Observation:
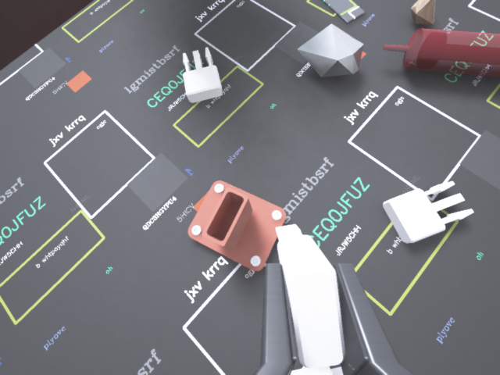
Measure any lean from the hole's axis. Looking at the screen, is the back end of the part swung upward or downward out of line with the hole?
downward
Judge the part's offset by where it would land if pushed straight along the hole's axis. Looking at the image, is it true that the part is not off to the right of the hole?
No
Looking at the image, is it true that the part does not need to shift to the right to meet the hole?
Yes
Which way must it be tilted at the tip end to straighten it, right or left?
right
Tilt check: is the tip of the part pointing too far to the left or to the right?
left
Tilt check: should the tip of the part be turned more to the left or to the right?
right
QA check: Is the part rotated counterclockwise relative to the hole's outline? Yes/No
Yes
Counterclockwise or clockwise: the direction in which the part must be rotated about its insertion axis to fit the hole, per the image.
clockwise
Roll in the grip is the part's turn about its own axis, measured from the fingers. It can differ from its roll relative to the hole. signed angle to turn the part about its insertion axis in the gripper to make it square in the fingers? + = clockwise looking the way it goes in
+10°
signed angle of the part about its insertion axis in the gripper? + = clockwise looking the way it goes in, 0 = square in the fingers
-10°
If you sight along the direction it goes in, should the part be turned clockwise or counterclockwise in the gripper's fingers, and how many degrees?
Clockwise, 10 degrees
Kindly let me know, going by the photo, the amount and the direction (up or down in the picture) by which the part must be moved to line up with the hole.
Up, 16 mm
